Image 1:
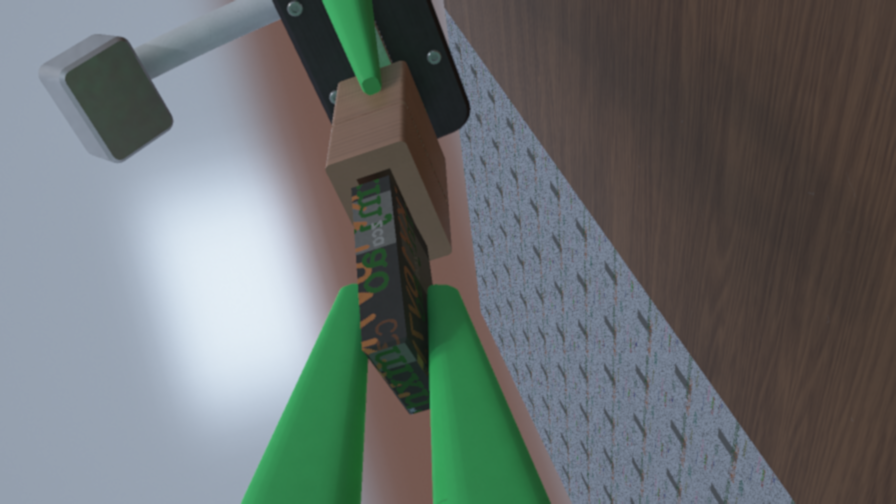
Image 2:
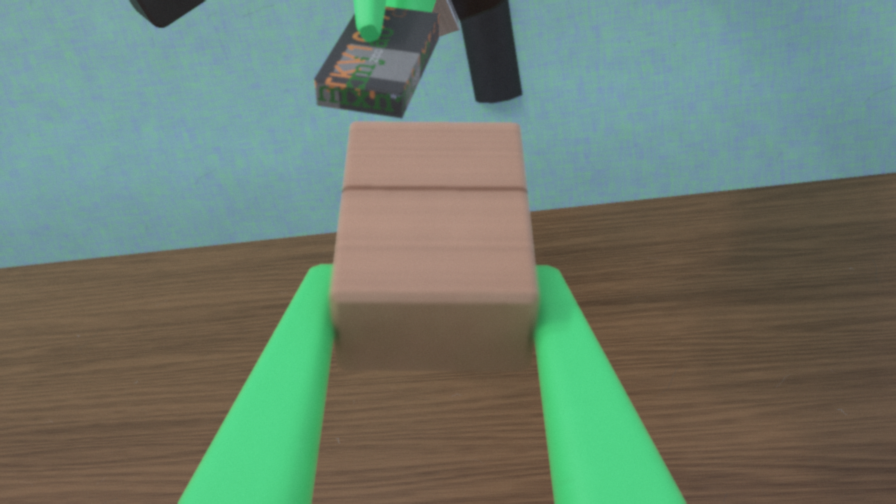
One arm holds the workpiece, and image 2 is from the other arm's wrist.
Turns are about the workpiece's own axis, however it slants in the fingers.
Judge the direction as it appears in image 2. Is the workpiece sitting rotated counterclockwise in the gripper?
No
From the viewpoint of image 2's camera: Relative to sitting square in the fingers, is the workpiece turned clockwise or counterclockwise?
Clockwise
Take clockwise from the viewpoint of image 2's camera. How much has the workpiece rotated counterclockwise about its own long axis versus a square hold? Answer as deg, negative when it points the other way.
-21
